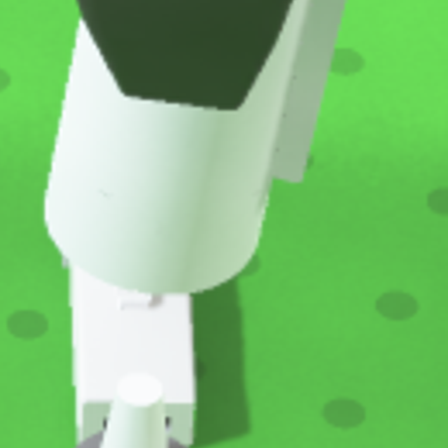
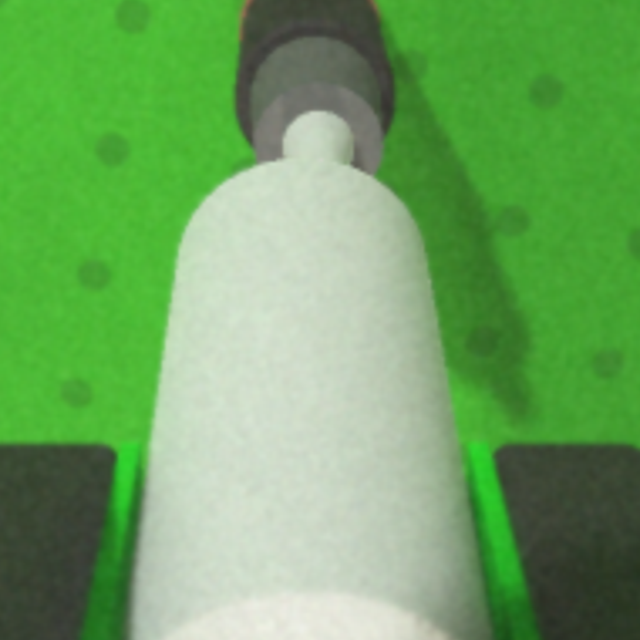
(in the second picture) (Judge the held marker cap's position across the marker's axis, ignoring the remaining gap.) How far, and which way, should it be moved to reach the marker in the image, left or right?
1.8 mm right
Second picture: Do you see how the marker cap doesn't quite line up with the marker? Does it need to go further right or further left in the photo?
It needs to go further right.
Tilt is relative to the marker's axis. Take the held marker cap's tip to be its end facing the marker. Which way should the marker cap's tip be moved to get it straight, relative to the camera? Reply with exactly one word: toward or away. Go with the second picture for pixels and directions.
away
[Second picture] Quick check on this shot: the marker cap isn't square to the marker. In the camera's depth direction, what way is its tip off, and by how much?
Toward the camera, 5°
